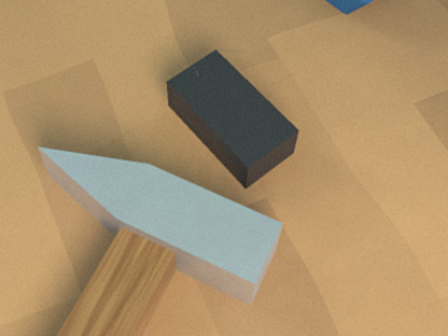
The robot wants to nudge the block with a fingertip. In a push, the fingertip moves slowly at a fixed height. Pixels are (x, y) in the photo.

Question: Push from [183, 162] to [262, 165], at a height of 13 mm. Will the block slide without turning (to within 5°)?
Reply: No.
